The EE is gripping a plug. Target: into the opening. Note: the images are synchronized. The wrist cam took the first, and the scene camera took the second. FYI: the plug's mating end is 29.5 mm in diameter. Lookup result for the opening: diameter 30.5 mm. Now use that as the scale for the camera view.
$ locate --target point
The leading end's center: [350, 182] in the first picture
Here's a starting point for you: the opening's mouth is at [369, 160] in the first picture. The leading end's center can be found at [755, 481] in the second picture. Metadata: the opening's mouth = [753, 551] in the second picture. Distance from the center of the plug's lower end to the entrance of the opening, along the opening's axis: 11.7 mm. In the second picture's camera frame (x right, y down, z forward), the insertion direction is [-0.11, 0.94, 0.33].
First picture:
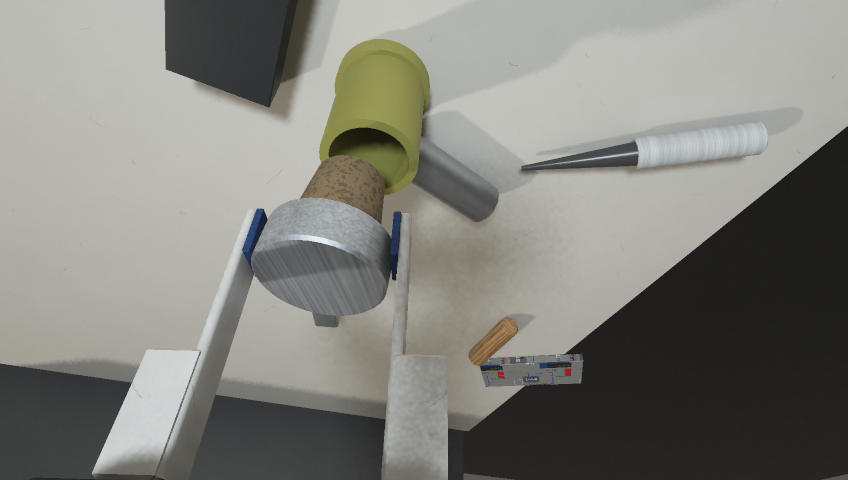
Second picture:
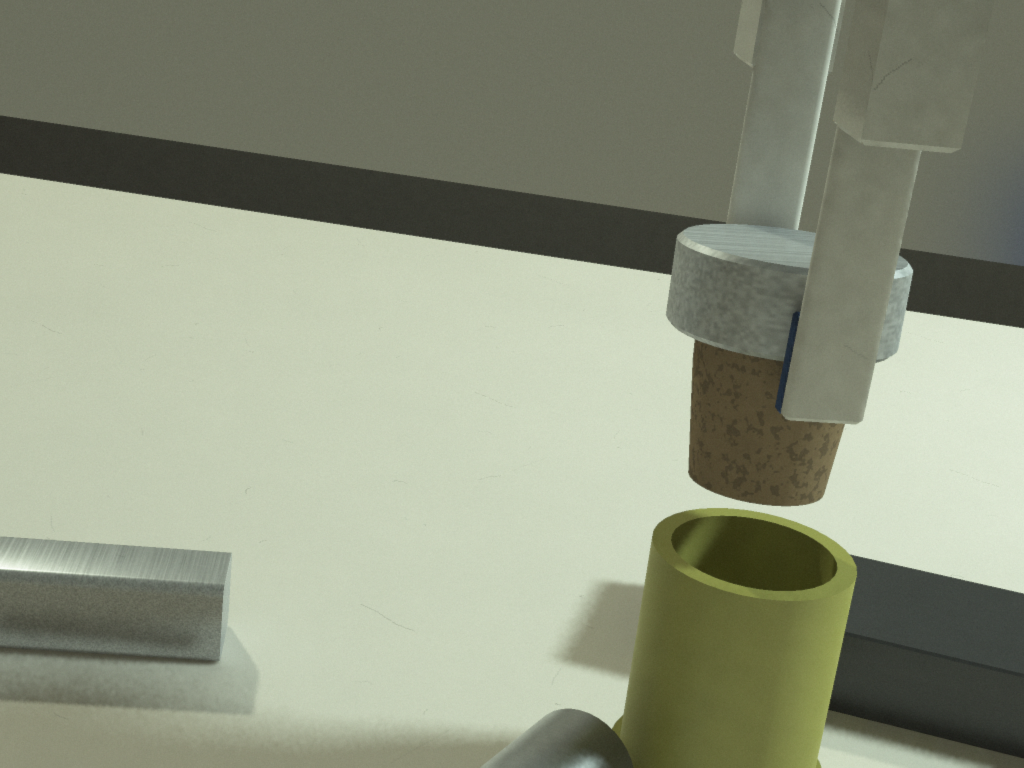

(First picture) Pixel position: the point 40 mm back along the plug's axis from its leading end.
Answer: [322, 271]

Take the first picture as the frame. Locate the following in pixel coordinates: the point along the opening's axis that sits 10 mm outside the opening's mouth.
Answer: [365, 178]

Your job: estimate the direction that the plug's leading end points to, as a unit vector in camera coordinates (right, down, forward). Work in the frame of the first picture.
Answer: [0.12, -0.76, 0.63]

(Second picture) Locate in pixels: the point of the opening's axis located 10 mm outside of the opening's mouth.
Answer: [763, 501]

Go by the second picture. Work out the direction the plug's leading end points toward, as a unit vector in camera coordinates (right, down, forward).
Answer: [-0.11, 0.96, 0.27]

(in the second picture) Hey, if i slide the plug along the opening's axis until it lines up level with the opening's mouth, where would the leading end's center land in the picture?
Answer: [745, 539]

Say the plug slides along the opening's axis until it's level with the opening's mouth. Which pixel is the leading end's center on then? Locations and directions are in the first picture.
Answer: [355, 160]

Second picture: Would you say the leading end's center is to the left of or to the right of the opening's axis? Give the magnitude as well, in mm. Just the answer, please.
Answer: left, 2.0 mm

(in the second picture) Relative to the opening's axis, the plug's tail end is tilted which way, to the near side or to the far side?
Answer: far side

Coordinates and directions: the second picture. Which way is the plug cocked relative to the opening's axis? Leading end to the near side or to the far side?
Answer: near side

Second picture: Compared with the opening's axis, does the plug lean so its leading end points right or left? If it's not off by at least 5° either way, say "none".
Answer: none

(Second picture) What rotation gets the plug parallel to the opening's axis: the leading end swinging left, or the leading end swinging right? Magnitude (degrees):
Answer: left, 1°

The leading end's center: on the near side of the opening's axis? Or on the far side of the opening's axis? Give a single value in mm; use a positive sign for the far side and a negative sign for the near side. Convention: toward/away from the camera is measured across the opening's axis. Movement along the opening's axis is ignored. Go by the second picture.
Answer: 4.7
